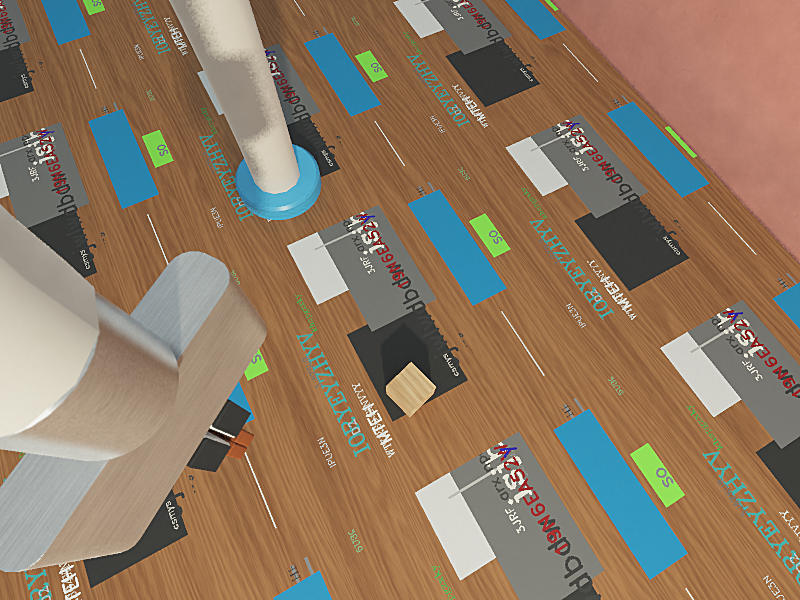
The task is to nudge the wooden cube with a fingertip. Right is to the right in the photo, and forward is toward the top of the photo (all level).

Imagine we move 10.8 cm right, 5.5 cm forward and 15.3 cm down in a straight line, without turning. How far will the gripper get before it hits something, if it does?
About 16.4 cm
